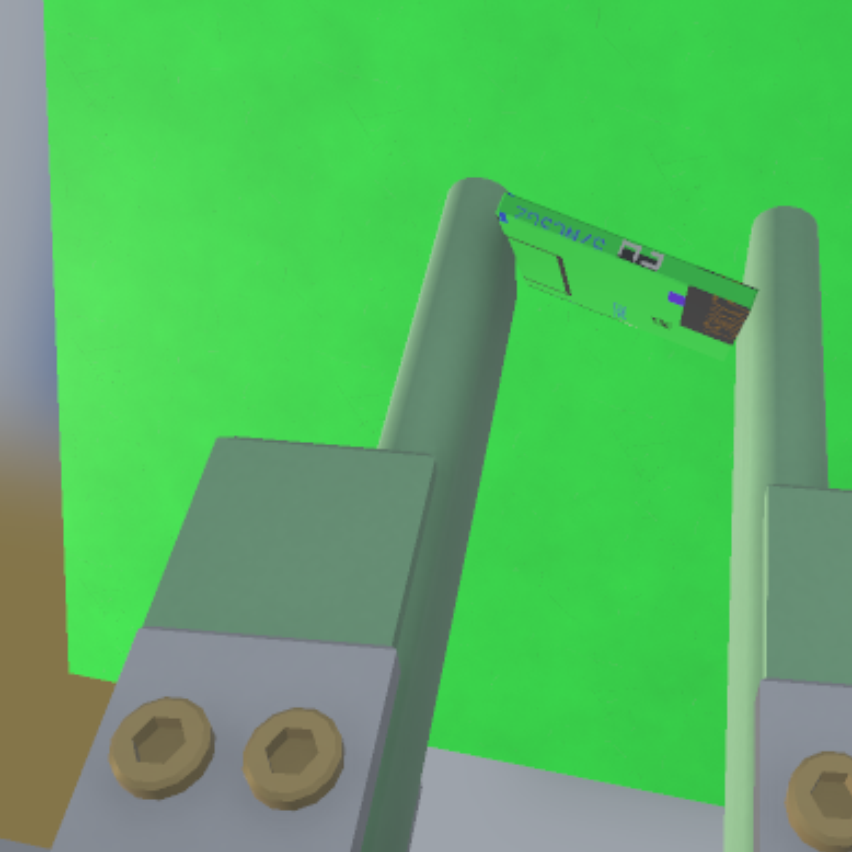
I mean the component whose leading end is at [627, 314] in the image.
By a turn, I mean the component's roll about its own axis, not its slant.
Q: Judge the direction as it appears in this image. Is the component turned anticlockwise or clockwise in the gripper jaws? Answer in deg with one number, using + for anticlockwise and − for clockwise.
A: -16
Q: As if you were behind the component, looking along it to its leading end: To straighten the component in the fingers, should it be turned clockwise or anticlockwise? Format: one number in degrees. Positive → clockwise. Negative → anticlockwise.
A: -16
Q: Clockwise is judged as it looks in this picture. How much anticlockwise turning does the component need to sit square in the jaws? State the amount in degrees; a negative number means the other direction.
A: 16
